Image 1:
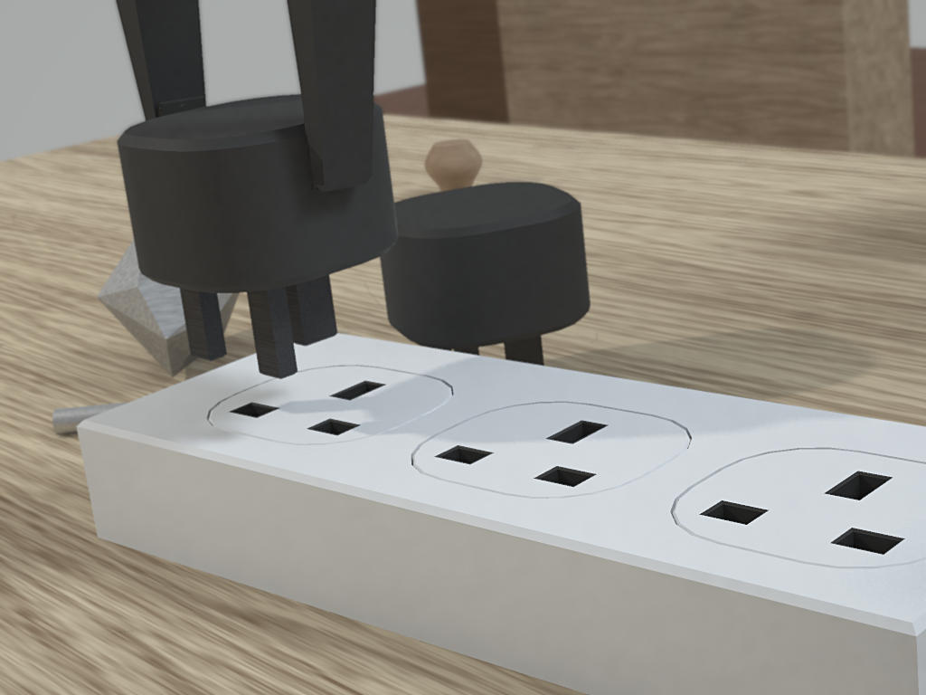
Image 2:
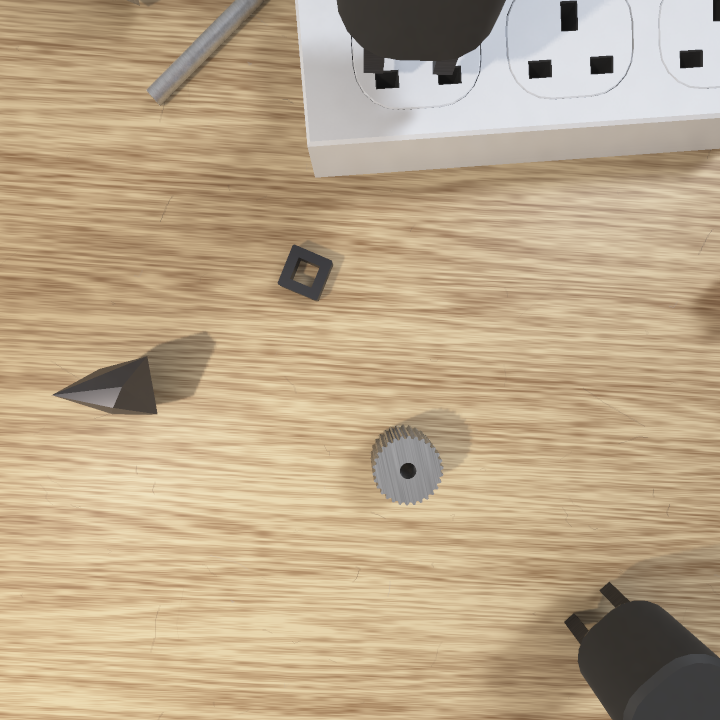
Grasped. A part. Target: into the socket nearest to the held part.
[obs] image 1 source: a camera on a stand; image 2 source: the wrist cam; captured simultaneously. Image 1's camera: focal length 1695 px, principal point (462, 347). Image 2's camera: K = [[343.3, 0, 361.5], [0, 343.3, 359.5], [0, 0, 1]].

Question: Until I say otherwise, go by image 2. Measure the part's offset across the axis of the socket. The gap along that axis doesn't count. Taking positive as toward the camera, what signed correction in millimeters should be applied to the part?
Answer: -6 mm
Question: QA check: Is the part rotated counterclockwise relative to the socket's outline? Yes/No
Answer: No
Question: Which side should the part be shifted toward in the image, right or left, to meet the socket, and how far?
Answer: Right, 3 mm
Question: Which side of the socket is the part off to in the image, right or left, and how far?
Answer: Left, 3 mm
